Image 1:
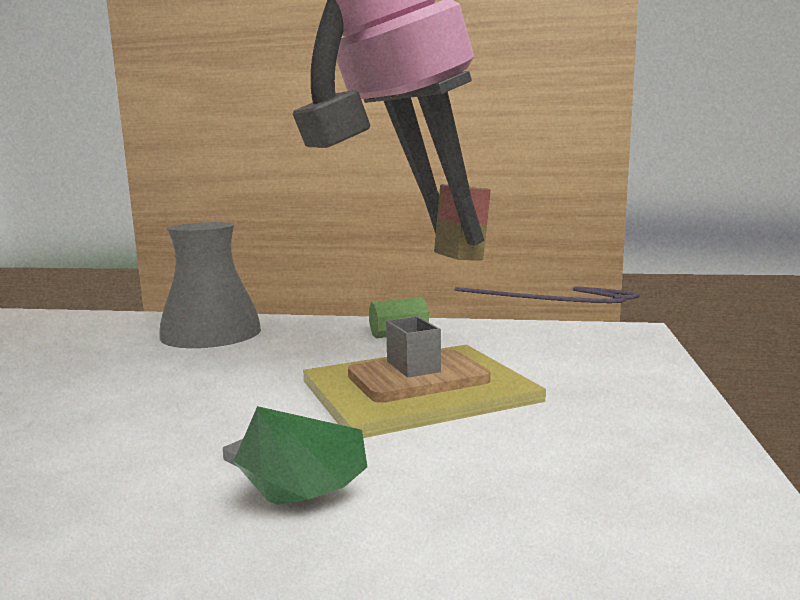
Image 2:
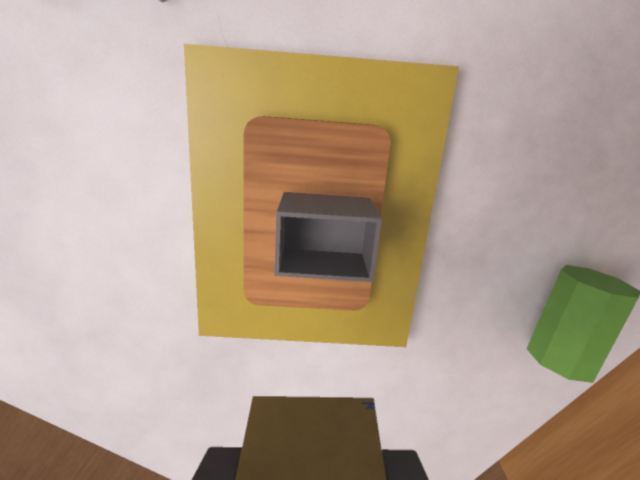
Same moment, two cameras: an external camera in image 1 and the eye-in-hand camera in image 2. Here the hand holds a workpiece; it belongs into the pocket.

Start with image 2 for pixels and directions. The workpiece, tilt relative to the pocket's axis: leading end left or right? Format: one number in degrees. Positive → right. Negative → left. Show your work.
Leading end at (313, 419)
10 mm back along its center line: (312, 455)
If it were straight, that would be at (312, 452)
The difference has a component of 0.7 px left
At about 4.0 px/mm, that's 0.7 / 4.0 = 0.2 mm
Its tail end leans asin(0.2 / 10) = 1° that way, so its leading end points right
Answer: 1
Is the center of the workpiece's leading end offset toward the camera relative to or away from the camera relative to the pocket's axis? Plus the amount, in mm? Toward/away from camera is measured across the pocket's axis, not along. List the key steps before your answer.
Image 2: leading end at (313, 419), pocket at (326, 248)
Image 1: leading end at (458, 256), pocket at (412, 324)
Let g be the gap along the axis, d the offset away from image 2's camera, and s the offset to the right in image 2
s ≈ -5.2 mm
In image 2 it looks 46.9 mm out along the axis: 0.37 g + 0.93 d + 0.05 s = 46.9
In image 1 it looks 45.3 mm out along the axis: 0.96 g + 0.13 d + 0.24 s = 45.3
Solving: g = 44.0 mm, d = 33.2 mm
Answer: away, 33.2 mm
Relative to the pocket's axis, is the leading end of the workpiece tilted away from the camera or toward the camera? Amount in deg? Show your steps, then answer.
Leading end at (313, 419)
10 mm back along its center line: (312, 455)
If it were straight, that would be at (312, 452)
The difference has a component of 3.1 px away from the camera
At about 2.92 px/mm, that's 3.1 / 2.92 = 1.1 mm
Its tail end leans asin(1.1 / 10) = 6° that way, so its leading end points toward the camera
Answer: toward, 6°
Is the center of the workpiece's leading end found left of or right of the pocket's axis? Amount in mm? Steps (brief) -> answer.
Leading end at (313, 419), pocket at (326, 248)
Gap along the axis ≈ 43.9 mm
Pushed straight in, it lands at (314, 327)
Its miss has a component of 14.0 px left
Scale that way ≈ 2.69 px/mm
Offset = 14.0 / 2.69 = 5.2 mm
Answer: left, 5.2 mm
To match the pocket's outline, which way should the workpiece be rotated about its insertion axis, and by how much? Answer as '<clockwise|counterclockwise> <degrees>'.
clockwise 3
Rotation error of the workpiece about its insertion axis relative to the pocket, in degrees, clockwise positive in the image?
-3
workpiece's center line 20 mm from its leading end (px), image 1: (460, 227)
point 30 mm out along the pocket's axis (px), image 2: (329, 288)
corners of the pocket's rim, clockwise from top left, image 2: (280, 216), (376, 222), (369, 278), (278, 272)
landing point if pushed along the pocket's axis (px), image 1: (458, 319)
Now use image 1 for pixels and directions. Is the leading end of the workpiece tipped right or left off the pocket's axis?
left
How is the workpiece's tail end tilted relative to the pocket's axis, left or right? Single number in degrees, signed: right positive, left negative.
6
